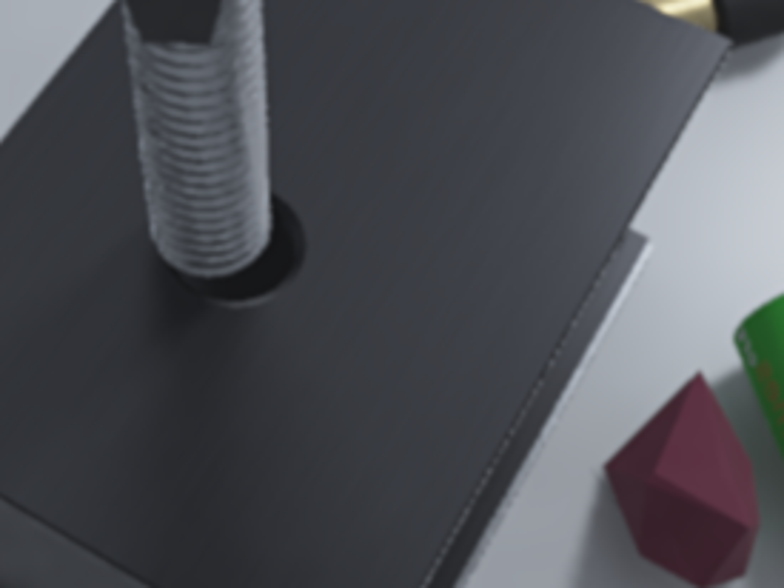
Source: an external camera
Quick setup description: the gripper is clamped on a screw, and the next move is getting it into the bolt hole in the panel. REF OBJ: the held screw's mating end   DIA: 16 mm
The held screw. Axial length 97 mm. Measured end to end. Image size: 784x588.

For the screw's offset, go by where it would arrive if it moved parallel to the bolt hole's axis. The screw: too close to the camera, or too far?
Too far
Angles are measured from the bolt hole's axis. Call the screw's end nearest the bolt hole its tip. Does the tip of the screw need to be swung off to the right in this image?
No.
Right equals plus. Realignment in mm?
3.4 mm
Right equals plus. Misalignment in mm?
-3.4 mm
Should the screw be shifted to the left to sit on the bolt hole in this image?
No
